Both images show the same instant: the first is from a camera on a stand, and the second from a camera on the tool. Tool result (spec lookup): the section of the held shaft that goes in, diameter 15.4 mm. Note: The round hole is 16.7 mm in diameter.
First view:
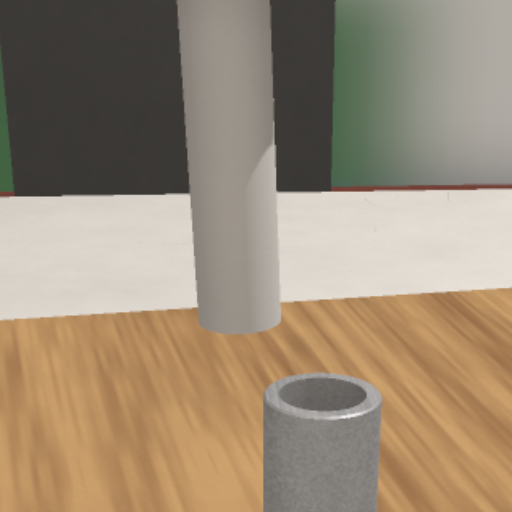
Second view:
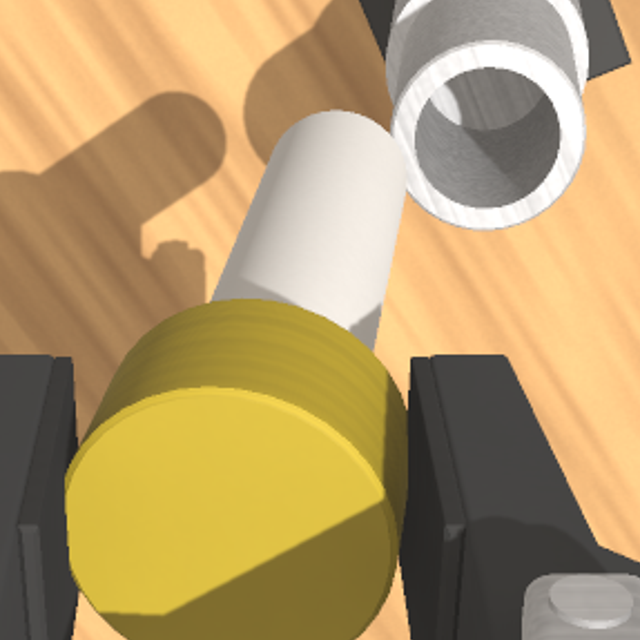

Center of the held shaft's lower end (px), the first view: (240, 320)
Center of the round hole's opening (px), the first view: (322, 393)
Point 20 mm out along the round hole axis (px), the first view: (324, 292)
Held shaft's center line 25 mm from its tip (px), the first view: (233, 187)
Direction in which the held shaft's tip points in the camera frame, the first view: [0.01, 0.89, 0.46]
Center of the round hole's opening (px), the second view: (487, 139)
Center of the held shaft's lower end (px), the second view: (337, 179)
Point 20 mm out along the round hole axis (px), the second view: (487, 198)
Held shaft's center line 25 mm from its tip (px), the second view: (309, 269)
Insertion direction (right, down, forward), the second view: [0.12, -0.51, 0.85]
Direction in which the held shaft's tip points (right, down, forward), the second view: [0.16, -0.53, 0.84]
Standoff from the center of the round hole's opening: 12.8 mm
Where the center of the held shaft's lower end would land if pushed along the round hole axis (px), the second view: (345, 142)
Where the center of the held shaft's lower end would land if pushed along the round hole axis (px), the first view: (240, 383)
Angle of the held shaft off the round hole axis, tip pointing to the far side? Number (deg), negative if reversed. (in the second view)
-1
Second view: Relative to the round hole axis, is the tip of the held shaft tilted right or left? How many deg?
2° right
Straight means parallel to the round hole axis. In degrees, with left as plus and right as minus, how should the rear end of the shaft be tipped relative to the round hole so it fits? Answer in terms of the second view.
-2°
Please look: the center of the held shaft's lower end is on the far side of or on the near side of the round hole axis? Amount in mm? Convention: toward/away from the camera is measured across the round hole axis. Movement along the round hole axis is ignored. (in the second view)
1.8 mm to the far side
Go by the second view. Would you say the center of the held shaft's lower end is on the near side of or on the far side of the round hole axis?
Far side
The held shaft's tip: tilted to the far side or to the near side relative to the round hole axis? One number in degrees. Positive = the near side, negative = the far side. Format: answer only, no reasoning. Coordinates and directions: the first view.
0
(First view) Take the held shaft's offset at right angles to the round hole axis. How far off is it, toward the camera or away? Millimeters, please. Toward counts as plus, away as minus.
-4.8 mm
